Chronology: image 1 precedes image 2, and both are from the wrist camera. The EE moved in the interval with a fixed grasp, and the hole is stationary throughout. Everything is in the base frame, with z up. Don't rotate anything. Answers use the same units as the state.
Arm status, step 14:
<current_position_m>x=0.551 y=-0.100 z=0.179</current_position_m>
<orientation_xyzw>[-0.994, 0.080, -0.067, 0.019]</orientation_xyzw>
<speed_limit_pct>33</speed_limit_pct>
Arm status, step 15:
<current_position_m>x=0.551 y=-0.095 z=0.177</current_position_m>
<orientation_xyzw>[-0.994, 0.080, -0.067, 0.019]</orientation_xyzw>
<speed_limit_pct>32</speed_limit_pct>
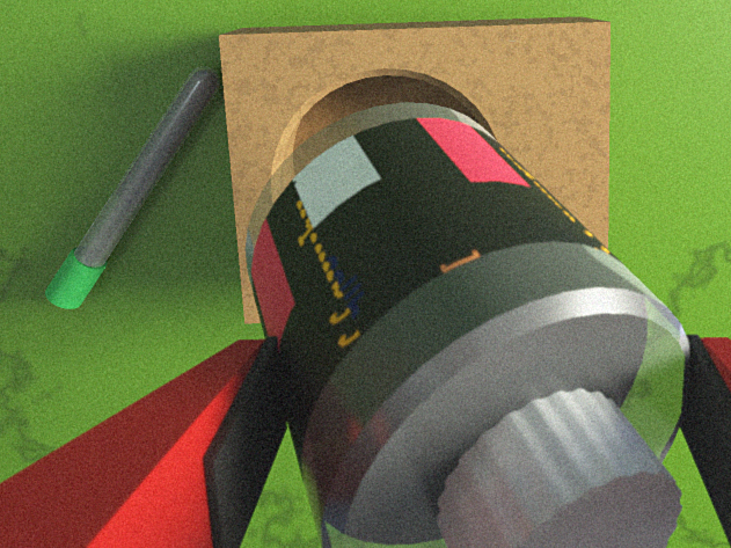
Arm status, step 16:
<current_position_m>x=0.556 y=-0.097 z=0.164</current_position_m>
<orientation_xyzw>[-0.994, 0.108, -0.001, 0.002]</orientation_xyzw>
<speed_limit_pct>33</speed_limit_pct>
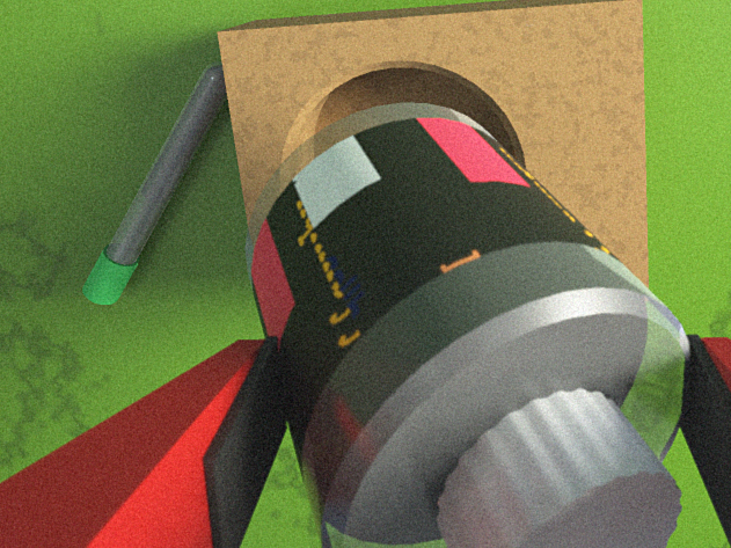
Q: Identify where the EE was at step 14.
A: x=0.551 y=-0.100 z=0.179

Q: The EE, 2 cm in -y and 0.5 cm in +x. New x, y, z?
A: x=0.561 y=-0.117 z=0.164

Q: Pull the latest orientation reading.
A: [-0.994, 0.108, -0.001, 0.002]
